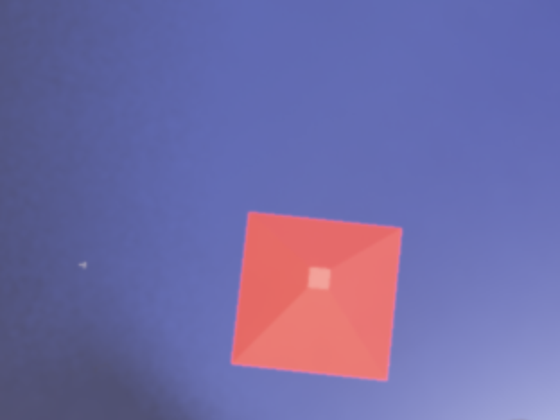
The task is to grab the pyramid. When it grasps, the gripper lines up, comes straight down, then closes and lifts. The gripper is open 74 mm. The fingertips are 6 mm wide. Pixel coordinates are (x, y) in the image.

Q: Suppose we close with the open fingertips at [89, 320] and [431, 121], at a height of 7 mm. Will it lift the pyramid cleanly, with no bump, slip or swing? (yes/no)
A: no
